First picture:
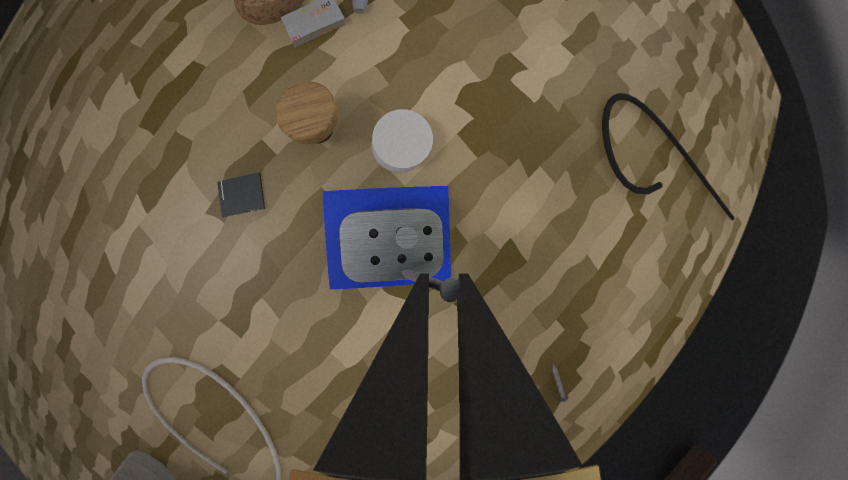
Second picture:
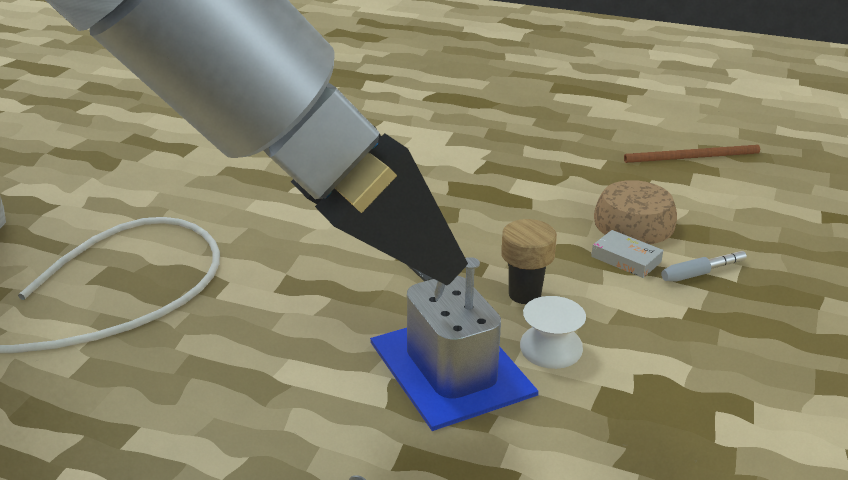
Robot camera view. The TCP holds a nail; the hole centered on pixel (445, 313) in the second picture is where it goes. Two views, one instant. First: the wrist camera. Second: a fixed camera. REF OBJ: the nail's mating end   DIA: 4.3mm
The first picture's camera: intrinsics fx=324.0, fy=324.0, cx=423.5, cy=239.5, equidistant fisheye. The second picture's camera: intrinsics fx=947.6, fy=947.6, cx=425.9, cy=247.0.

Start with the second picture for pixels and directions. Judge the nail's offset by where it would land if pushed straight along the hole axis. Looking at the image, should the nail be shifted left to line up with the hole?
No
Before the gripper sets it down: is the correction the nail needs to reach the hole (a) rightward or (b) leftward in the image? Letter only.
a
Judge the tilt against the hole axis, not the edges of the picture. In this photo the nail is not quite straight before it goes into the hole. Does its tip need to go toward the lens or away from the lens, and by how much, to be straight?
Toward the lens, 19°
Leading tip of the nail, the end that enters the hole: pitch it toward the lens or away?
Toward the lens
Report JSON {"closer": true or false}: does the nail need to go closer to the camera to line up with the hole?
{"closer": false}
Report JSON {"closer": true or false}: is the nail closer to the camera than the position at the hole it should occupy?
{"closer": true}
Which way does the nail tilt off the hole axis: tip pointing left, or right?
Left
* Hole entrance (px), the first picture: [402, 258]
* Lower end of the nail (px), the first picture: [401, 271]
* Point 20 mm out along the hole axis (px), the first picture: [406, 266]
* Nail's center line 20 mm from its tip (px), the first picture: [422, 279]
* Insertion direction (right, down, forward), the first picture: [-0.16, -0.11, 0.98]
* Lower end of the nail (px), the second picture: [436, 300]
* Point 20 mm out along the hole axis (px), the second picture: [445, 281]
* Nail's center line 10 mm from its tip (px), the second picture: [439, 289]
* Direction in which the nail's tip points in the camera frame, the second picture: [-0.16, 0.61, 0.78]
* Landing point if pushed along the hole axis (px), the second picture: [436, 314]
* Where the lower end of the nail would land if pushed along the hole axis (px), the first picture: [400, 267]
